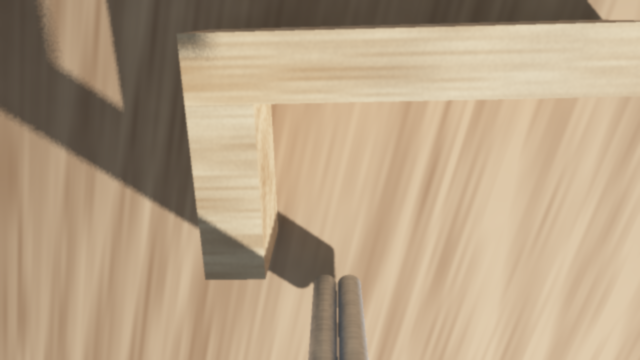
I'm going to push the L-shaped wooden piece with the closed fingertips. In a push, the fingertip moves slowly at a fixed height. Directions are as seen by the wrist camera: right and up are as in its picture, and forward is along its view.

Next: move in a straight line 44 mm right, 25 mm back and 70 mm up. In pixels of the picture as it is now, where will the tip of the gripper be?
[535, 16]

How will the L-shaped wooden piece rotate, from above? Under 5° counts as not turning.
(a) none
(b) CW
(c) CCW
c

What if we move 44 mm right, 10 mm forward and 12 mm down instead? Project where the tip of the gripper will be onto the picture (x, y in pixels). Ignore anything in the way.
[481, 328]
